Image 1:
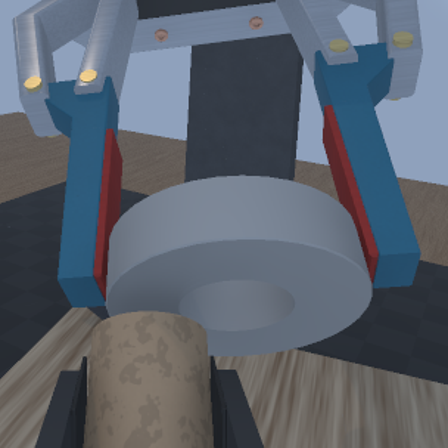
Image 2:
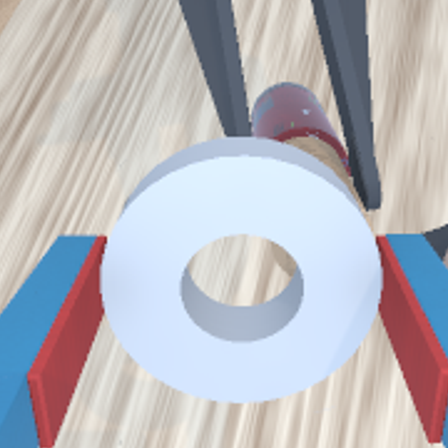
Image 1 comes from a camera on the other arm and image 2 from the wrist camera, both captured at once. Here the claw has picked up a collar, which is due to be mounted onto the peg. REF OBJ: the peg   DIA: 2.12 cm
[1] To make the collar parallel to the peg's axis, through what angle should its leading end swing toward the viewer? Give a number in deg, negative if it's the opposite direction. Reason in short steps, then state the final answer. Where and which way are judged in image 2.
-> Leading end at (242, 258)
10 mm back along its center line: (242, 284)
If it were straight, that would be at (242, 284)
The difference has a component of 0.5 px toward the viewer
At about 4.85 px/mm, that's 0.5 / 4.85 = 0.1 mm
Its back end leans asin(0.1 / 10) = 1° that way, so its leading end points away from the viewer
Answer: 1
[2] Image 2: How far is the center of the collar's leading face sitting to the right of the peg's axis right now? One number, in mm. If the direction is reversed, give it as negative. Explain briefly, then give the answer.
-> Leading end at (242, 258), peg at (322, 240)
Gap along the axis ≈ 5.2 mm
Pushed straight on, it lands at (242, 246)
Its miss has a component of 80.3 px to the left
Scale that way ≈ 4.89 px/mm
Offset = 80.3 / 4.89 = 16.4 mm
Answer: -16.4
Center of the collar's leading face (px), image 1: (236, 307)
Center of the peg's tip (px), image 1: (149, 336)
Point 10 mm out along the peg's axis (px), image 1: (149, 285)
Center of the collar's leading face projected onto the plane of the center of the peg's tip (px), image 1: (239, 334)
